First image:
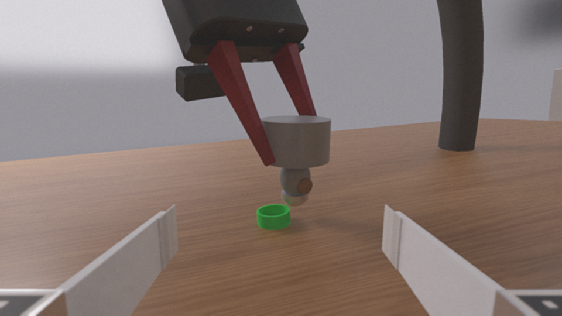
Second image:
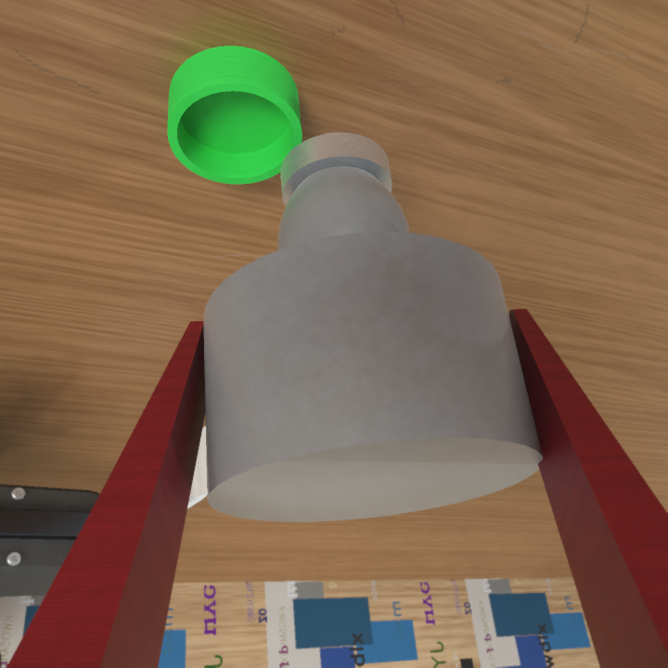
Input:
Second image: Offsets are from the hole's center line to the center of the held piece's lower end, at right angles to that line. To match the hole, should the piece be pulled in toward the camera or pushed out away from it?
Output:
Pulled in
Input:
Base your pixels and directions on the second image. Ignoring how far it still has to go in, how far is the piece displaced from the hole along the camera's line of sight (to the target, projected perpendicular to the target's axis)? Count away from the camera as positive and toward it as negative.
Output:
+5.0 mm
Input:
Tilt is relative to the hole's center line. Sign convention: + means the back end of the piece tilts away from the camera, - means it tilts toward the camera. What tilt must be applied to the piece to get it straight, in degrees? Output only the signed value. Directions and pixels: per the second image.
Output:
-5
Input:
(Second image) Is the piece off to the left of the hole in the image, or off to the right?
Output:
It's off to the right.
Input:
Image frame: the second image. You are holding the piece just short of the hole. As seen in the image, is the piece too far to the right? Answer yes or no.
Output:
Yes
